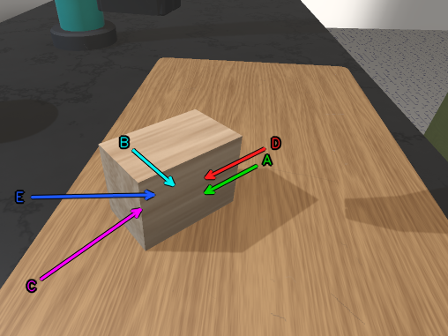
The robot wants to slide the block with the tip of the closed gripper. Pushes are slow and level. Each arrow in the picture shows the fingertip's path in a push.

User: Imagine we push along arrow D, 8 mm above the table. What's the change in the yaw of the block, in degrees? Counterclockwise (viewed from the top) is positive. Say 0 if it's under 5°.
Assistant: 0
